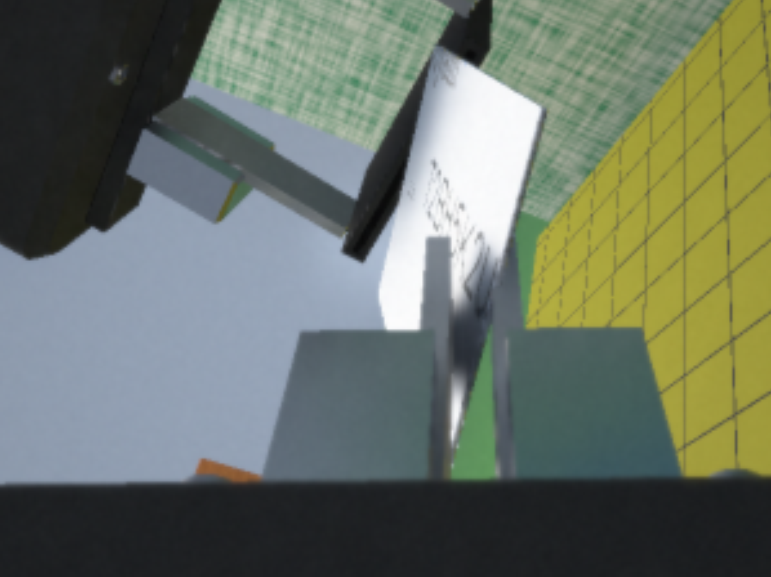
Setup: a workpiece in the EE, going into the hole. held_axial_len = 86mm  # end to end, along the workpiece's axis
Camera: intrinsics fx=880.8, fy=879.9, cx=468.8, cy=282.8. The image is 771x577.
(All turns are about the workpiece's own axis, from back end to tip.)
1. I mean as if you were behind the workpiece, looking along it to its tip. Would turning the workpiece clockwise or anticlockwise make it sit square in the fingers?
Anticlockwise
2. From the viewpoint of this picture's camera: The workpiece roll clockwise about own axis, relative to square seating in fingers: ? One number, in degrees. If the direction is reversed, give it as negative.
14.8
